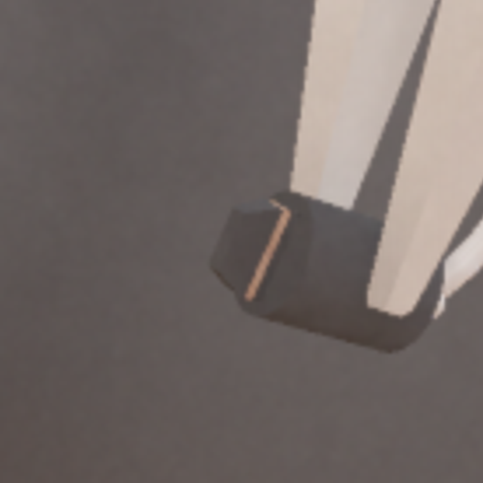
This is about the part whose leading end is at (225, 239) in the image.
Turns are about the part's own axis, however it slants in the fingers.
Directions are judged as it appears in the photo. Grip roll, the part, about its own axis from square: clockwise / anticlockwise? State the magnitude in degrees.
10° clockwise

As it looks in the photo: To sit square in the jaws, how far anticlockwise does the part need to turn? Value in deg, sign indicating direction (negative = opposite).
10
